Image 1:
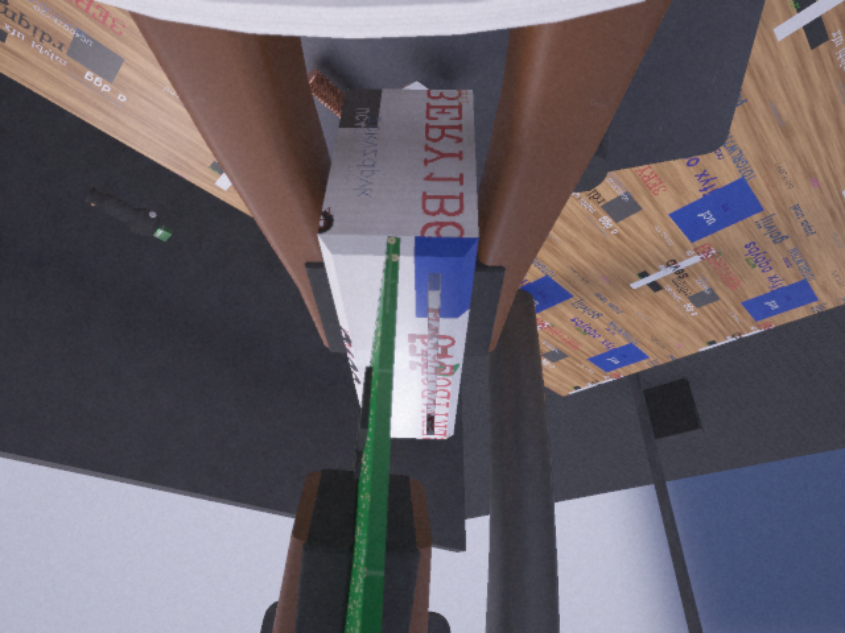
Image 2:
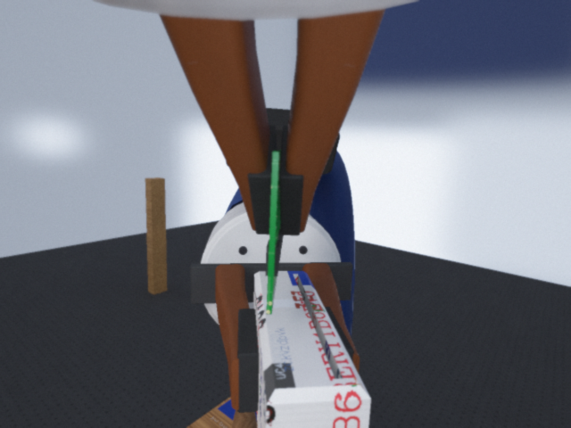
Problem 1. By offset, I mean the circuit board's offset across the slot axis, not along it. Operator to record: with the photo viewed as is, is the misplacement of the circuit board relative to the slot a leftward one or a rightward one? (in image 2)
Leftward

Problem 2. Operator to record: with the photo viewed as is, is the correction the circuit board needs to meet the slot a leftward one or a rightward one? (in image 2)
Rightward

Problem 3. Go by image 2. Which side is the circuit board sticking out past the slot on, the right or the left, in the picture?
left

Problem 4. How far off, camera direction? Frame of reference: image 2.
15.9 mm too far from the camera.

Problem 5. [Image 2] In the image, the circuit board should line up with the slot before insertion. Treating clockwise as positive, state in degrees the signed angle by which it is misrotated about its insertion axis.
+9°

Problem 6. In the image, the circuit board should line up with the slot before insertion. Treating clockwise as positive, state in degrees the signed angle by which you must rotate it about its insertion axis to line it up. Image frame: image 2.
-9°

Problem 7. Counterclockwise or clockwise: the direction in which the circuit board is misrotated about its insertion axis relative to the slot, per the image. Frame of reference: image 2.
clockwise
